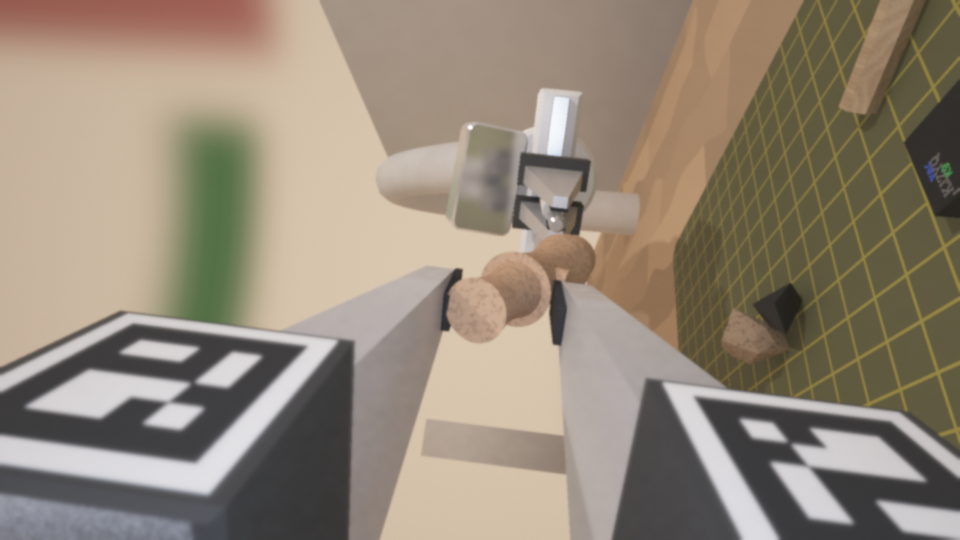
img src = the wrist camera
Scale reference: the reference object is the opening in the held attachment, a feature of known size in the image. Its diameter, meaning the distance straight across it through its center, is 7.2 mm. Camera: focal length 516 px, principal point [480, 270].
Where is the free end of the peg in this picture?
[557, 225]
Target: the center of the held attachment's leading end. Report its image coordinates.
[572, 258]
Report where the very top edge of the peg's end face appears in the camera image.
[557, 219]
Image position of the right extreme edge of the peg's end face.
[563, 225]
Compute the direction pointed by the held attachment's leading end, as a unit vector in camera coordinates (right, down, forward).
[0.45, -0.18, 0.88]
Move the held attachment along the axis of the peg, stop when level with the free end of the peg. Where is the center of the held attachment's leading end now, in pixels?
[558, 215]
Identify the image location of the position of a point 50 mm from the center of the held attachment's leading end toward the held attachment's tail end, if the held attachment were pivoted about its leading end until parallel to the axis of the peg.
[595, 328]
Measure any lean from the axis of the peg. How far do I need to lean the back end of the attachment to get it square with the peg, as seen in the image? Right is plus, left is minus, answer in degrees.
21.5°
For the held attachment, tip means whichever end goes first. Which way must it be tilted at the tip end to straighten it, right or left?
left
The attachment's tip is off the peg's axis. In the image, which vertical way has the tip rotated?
Down
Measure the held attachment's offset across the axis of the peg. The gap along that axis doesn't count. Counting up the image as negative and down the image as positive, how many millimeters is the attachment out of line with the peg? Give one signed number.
-3.8 mm
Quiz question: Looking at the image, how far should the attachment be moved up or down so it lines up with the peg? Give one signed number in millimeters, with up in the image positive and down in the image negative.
-3.8 mm
